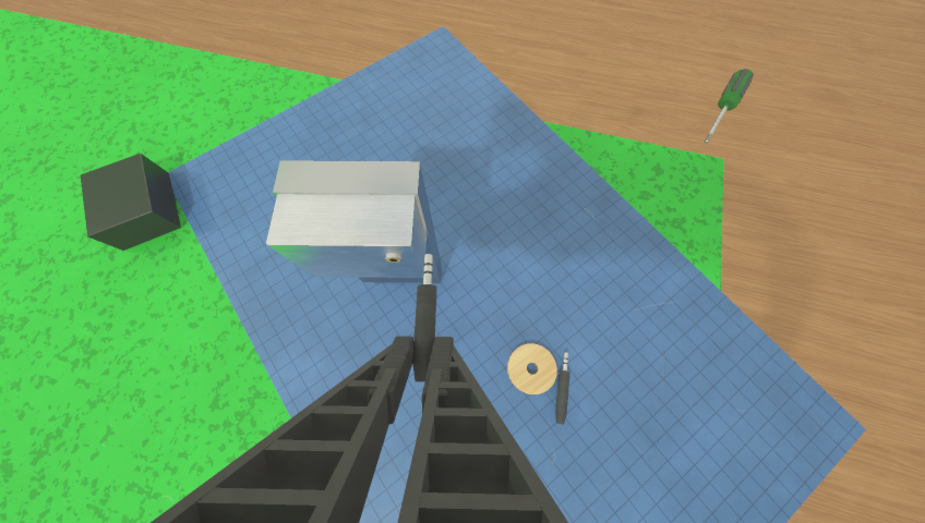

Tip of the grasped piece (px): [428, 254]
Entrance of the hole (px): [393, 260]
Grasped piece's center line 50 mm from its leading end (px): [422, 380]
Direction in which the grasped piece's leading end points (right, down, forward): [0.02, -0.94, 0.34]
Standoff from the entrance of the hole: 1.9 mm
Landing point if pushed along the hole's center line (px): [429, 250]
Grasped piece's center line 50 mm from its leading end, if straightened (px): [422, 380]
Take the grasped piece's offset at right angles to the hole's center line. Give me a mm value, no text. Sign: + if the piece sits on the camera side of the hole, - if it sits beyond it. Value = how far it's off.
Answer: 15.3
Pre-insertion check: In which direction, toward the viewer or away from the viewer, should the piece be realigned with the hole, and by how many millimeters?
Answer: Away from the viewer, 15.3 mm
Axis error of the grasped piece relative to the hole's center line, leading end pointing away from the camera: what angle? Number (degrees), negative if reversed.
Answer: 0
